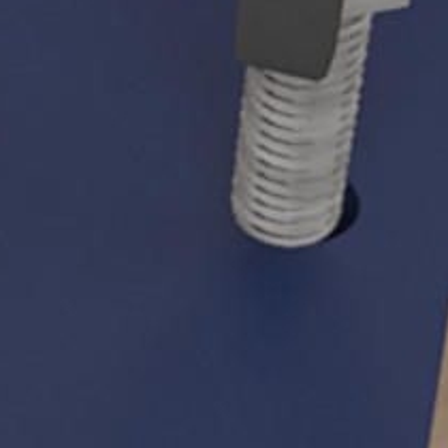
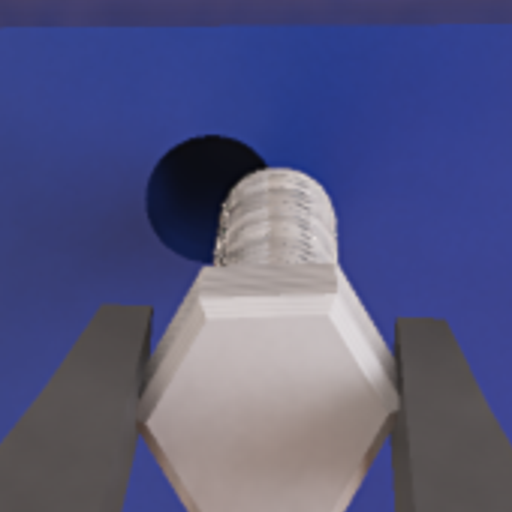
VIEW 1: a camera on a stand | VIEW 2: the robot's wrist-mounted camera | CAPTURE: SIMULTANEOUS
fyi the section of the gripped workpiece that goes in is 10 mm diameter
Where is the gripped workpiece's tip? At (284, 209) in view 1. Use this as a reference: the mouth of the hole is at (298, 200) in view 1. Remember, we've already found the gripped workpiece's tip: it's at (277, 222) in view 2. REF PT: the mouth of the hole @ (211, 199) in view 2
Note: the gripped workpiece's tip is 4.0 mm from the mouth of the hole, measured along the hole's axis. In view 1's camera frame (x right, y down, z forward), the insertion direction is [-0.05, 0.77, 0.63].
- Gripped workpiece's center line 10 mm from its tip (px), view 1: (296, 129)
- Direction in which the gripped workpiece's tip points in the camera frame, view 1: [-0.05, 0.74, 0.67]
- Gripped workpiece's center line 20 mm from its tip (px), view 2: (273, 317)
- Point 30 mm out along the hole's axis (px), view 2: (168, 344)
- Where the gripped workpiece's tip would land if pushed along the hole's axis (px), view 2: (280, 206)
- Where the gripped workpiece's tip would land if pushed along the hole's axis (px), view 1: (280, 242)
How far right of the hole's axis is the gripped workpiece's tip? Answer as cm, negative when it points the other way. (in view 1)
-0.11
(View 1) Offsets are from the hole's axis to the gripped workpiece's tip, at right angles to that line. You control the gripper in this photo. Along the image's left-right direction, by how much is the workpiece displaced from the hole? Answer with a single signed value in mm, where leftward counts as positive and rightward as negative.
+1.1 mm
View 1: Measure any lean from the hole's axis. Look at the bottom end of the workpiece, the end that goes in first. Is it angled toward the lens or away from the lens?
away
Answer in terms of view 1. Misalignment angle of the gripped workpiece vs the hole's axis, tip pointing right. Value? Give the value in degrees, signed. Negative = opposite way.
0
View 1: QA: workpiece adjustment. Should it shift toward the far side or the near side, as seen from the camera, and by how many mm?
Far side, 6.0 mm
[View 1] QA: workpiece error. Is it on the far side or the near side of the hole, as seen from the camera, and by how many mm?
Near side, 6.0 mm
